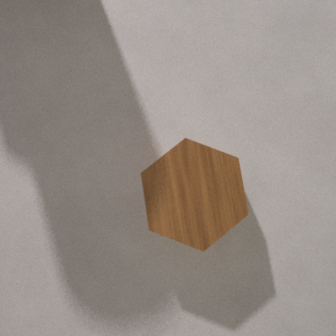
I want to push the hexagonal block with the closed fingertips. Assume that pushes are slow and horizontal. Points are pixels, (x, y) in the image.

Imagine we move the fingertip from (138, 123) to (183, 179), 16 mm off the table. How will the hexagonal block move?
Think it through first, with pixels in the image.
In the image, it goes mostly down.
The center of mass is at (193, 195).
The push's line passes through the center of mass.
Pushing down, through the center of mass, slides it with almost no turn.
Answer: It slides along with almost no turn.
